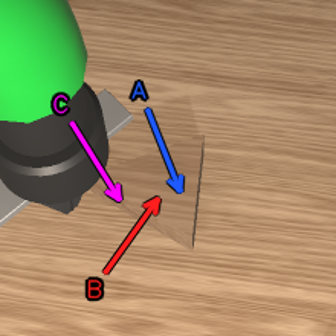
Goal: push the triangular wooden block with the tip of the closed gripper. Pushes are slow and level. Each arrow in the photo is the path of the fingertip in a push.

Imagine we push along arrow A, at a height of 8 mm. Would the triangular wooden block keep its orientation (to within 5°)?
No
